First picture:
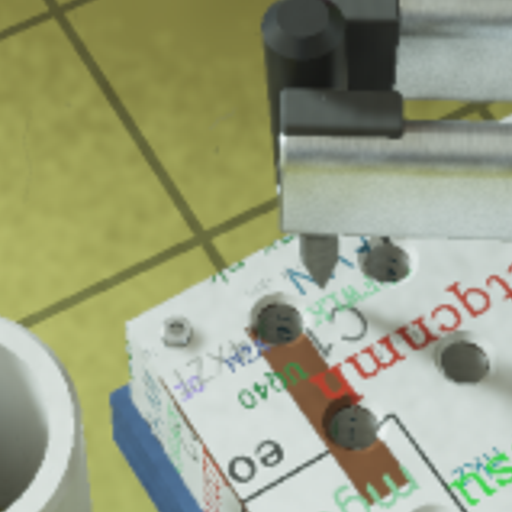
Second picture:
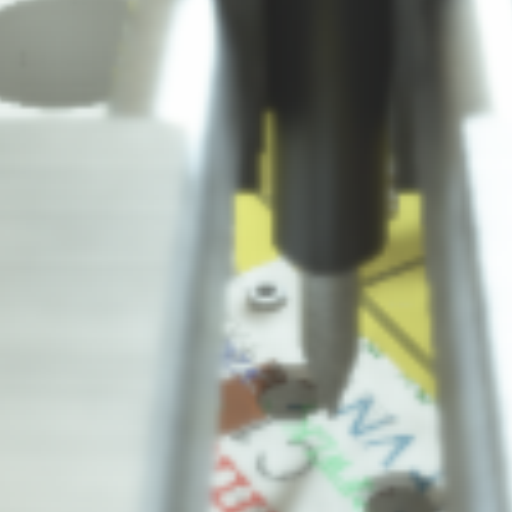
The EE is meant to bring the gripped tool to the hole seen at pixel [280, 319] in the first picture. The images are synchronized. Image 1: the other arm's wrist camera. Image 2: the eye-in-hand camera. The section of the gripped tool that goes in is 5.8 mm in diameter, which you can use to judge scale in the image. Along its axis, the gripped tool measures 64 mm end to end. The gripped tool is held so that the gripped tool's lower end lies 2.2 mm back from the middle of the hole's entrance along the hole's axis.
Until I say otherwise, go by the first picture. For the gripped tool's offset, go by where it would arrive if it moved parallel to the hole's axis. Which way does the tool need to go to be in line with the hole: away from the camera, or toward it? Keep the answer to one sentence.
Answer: It needs to go toward the camera.

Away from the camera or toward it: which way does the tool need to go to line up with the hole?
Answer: toward

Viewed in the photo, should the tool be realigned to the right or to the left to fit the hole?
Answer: Left

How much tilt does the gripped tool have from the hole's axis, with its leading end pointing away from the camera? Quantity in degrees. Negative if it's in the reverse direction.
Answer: +1

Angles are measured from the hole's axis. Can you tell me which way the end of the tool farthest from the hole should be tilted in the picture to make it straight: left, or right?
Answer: Right

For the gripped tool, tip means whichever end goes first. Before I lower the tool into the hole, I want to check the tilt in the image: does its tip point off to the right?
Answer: Yes
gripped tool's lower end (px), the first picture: [322, 287]
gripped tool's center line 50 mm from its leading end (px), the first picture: [307, 83]
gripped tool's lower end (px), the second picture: [331, 417]
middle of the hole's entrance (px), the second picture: [290, 392]
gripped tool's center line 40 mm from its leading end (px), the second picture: [328, 61]
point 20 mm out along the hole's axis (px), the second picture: [287, 239]
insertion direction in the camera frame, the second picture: [0.00, 0.88, 0.47]
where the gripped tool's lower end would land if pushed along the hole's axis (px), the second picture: [331, 433]
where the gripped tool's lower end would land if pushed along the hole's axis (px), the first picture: [321, 295]
